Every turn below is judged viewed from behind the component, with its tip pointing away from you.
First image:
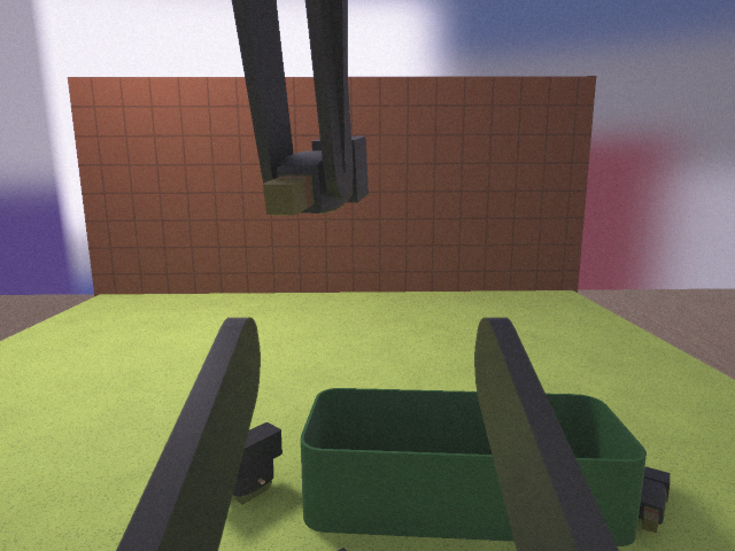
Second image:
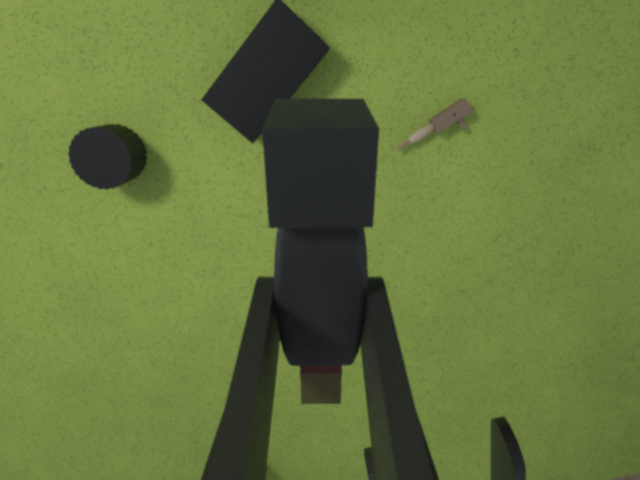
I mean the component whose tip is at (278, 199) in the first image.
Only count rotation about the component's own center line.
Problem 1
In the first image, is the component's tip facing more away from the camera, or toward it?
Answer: Toward
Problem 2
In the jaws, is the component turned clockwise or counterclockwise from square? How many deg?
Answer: 0 degrees
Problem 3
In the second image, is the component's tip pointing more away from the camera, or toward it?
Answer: Away
